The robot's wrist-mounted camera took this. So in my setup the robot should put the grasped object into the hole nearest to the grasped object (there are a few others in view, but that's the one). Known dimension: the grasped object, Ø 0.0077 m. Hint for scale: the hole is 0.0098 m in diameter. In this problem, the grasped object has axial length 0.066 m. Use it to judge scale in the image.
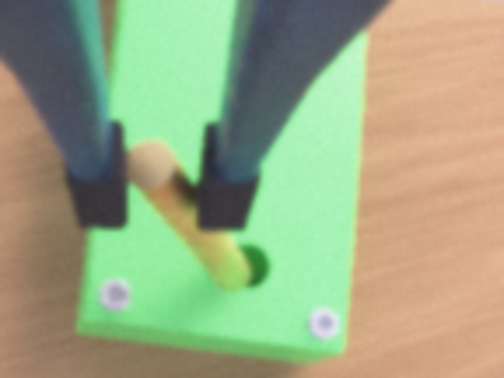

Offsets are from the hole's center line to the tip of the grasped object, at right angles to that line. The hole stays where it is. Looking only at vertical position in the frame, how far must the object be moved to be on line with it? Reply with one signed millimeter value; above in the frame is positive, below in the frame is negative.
+2 mm

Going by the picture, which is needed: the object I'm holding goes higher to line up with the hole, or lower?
higher

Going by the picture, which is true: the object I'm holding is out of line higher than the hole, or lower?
lower

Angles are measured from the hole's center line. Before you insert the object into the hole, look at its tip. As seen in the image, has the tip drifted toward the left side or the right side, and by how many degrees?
The right side, 23 degrees

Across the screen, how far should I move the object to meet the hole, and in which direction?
4 mm to the right

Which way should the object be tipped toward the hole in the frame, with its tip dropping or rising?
rising

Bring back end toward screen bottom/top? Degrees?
Toward screen bottom, 4°

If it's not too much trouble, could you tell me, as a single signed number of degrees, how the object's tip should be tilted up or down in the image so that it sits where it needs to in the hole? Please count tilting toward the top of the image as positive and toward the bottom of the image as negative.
+4°
